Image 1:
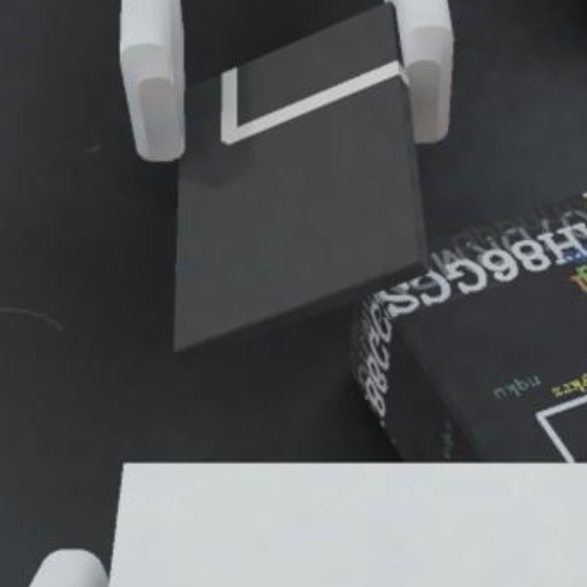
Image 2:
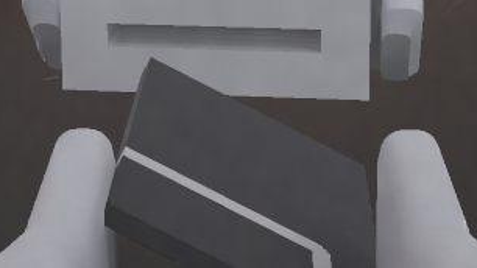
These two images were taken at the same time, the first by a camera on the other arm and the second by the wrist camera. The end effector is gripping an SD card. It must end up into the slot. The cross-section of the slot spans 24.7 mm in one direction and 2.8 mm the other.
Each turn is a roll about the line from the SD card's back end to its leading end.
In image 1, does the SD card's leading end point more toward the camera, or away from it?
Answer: Toward
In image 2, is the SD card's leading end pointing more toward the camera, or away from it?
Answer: Away
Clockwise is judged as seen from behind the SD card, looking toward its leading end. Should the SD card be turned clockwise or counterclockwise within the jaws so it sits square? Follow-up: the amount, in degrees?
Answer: Counterclockwise, 28 degrees
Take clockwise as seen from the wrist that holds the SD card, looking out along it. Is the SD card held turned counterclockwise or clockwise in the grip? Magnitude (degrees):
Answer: Clockwise, 28 degrees
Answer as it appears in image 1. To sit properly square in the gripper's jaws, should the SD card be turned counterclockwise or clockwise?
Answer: Clockwise
